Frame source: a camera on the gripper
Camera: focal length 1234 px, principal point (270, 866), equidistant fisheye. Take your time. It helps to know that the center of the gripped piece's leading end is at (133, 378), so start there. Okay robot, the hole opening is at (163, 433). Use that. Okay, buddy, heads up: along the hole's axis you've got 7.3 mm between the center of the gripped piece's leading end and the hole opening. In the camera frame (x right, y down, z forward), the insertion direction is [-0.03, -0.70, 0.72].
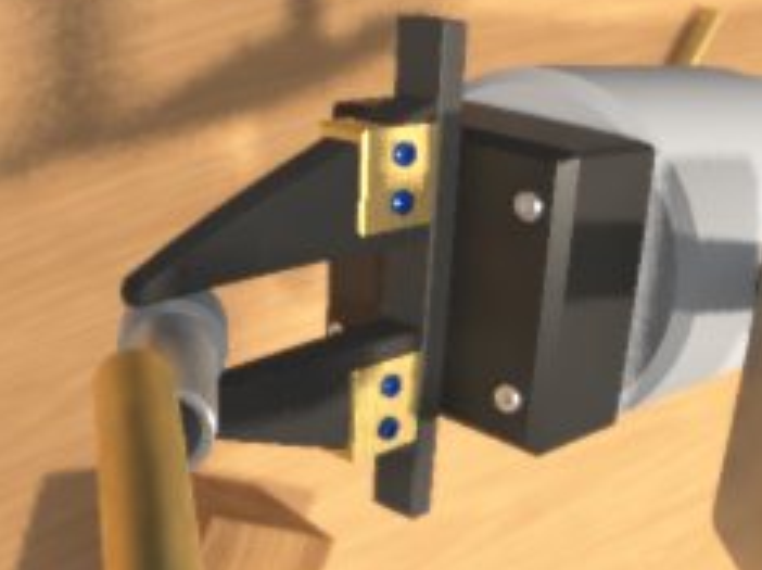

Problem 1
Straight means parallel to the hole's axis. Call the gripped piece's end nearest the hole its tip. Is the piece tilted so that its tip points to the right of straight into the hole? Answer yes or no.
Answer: no
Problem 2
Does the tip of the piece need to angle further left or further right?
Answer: Further right
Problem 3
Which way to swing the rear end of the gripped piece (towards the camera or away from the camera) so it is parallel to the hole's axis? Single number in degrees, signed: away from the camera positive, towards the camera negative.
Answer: -10
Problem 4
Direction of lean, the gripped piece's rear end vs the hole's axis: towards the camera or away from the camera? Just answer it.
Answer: Away
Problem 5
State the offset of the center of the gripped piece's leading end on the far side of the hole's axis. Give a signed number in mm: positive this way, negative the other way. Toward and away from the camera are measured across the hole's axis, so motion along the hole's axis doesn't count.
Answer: -9.7
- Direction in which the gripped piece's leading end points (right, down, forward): [-0.14, -0.82, 0.56]
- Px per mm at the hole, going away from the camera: 7.4
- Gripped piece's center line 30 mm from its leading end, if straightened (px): (112, 498)
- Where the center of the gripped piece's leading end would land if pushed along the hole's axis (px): (137, 356)
